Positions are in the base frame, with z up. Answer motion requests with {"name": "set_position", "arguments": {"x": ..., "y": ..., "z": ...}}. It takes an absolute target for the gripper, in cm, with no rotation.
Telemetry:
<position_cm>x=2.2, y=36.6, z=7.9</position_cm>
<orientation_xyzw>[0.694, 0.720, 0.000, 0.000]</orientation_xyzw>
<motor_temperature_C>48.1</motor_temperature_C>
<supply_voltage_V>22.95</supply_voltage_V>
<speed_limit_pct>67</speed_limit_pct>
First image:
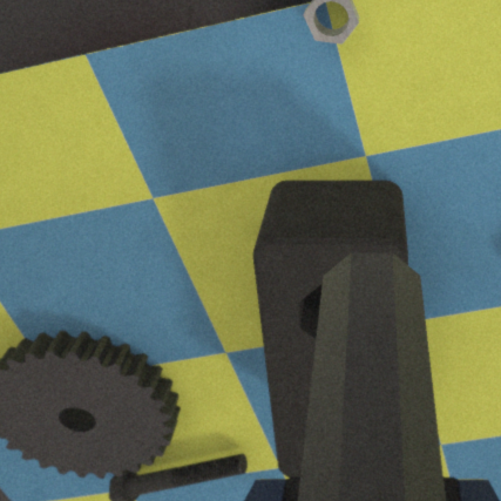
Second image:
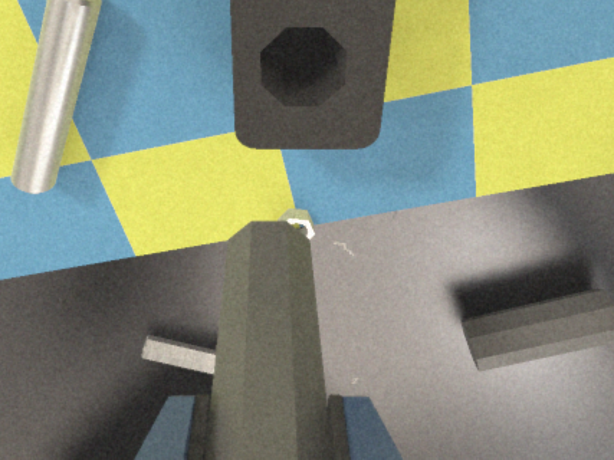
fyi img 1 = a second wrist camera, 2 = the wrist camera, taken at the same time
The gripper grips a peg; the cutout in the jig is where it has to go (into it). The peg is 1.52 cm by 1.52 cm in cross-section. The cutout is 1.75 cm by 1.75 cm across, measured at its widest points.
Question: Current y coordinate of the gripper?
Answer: 36.6
